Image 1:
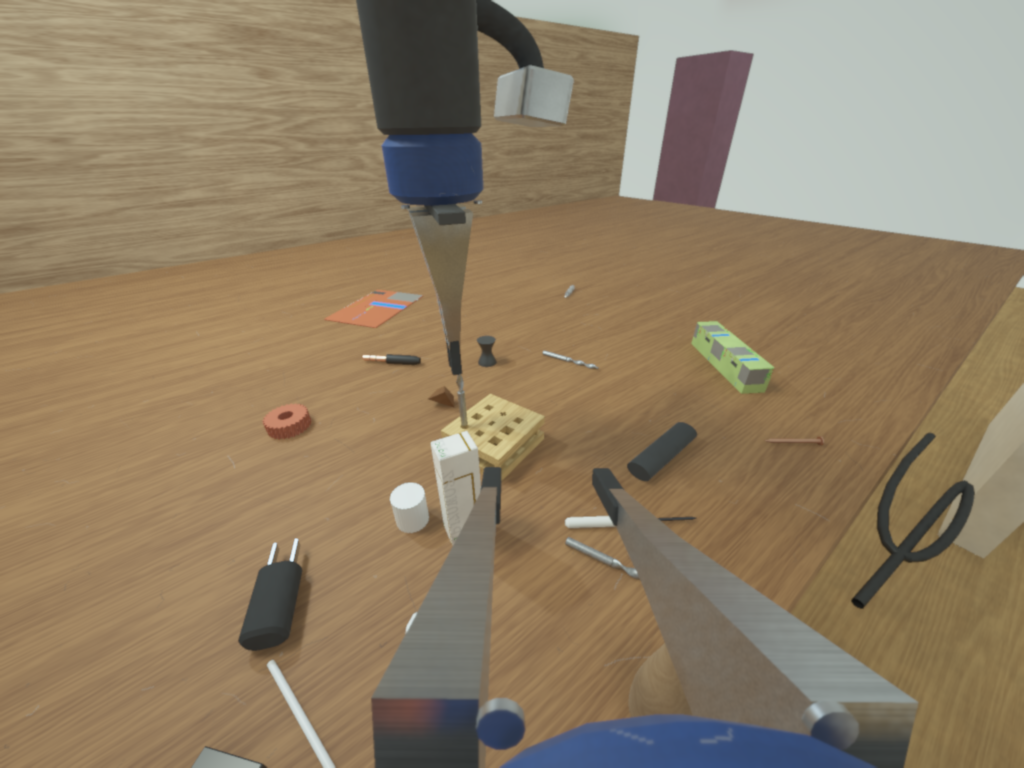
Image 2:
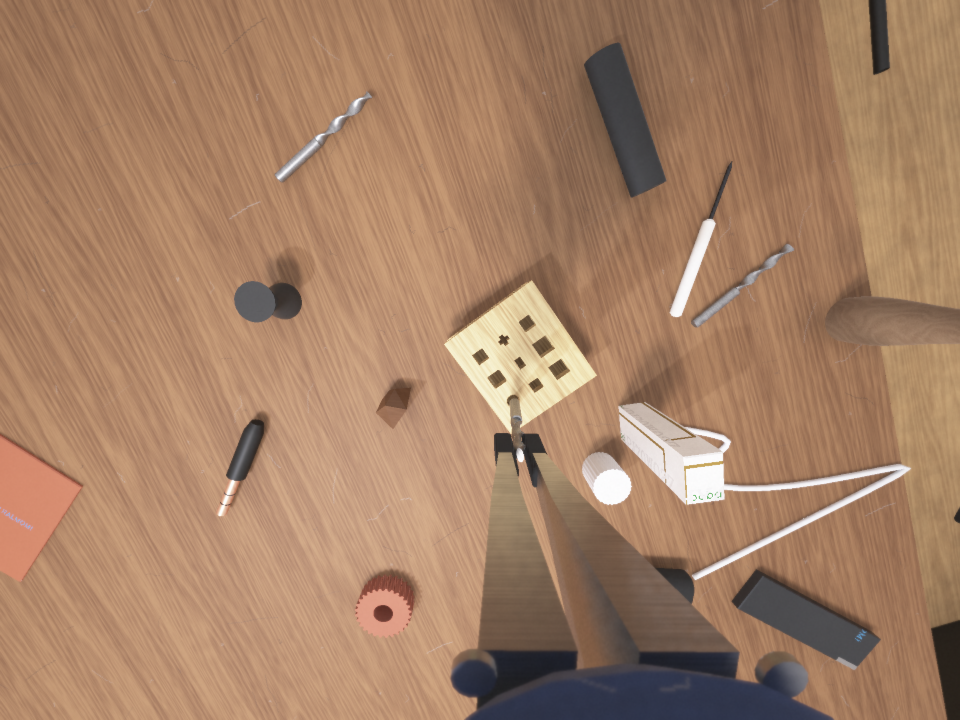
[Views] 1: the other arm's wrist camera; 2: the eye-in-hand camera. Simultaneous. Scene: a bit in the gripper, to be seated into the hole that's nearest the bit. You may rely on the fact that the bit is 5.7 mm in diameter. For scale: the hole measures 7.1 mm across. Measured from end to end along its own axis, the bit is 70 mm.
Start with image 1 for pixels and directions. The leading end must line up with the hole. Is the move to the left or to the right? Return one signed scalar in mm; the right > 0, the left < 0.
0
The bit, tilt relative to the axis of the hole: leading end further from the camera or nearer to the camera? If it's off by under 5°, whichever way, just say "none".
none
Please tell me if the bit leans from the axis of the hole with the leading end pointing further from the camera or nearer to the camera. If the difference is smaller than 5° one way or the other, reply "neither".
neither
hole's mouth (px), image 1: (464, 426)
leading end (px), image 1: (464, 424)
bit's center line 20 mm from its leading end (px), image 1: (462, 403)
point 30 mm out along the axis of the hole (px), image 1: (461, 396)
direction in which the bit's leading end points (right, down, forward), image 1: [0.04, 0.86, 0.50]
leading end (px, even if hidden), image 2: (514, 402)
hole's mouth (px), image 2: (513, 401)
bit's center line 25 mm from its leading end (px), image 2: (516, 417)
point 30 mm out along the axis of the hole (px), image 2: (518, 418)
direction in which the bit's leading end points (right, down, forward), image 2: [0.06, -0.17, 0.98]
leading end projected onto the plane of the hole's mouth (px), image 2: (514, 401)
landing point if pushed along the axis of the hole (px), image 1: (464, 426)
